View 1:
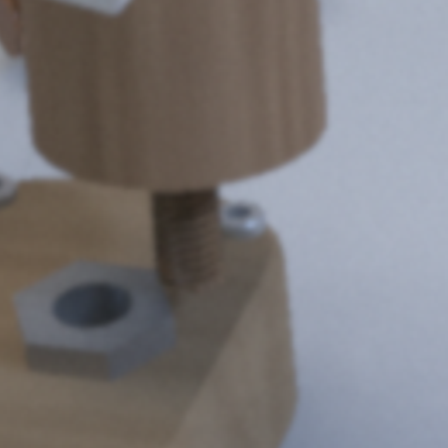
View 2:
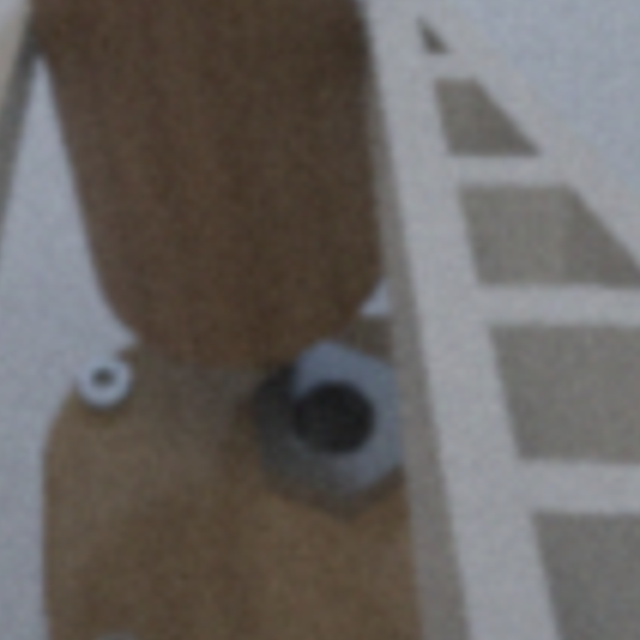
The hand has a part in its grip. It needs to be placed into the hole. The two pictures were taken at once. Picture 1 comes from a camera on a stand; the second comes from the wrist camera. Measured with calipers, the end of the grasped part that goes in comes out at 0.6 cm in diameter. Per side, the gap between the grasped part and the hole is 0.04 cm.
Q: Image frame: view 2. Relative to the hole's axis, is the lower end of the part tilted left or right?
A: Right
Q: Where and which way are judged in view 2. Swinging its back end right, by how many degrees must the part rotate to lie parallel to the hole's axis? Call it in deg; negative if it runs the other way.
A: 6
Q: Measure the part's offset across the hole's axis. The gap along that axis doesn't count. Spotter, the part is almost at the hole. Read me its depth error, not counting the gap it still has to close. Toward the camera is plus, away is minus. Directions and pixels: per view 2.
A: -7 mm
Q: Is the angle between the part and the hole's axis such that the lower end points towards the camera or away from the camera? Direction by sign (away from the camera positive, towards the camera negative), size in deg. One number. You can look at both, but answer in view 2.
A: 1
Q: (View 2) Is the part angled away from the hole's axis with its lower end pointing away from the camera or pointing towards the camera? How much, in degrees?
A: Away, 1°
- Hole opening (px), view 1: (92, 305)
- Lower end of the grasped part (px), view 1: (190, 277)
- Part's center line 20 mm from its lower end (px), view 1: (174, 59)
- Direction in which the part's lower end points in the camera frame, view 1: [0.02, 0.85, 0.52]
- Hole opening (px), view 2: (334, 417)
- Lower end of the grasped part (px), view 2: (266, 340)
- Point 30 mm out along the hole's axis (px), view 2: (332, 163)
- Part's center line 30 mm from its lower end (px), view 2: (214, 95)
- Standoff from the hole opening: 1 mm
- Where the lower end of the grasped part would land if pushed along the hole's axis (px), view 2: (266, 345)
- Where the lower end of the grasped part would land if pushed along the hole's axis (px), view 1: (191, 284)
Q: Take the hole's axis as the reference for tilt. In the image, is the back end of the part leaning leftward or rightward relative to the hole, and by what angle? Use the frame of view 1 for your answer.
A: Rightward, 2°
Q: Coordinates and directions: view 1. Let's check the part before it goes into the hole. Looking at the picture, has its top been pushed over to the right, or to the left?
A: Right
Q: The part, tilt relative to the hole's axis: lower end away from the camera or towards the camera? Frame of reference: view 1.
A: Towards
